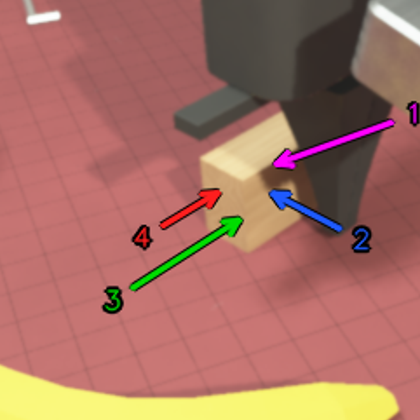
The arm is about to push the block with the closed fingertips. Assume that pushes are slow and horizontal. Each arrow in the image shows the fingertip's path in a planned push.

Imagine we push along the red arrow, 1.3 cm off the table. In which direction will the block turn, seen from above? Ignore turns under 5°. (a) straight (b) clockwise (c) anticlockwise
b
